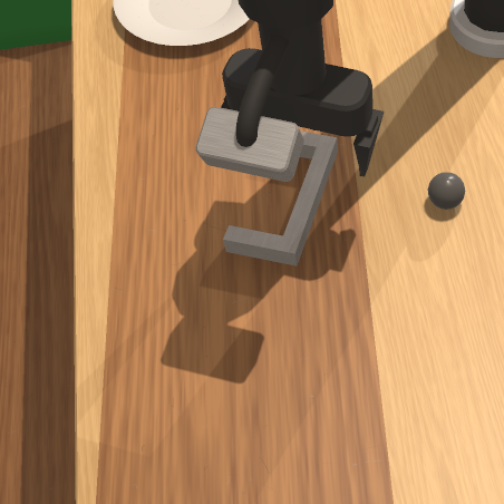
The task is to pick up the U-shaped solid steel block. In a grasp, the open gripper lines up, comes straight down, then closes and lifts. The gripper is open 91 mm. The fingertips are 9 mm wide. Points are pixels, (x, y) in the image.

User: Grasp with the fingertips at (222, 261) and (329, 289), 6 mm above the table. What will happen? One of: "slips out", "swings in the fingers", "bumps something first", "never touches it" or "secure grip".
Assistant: never touches it
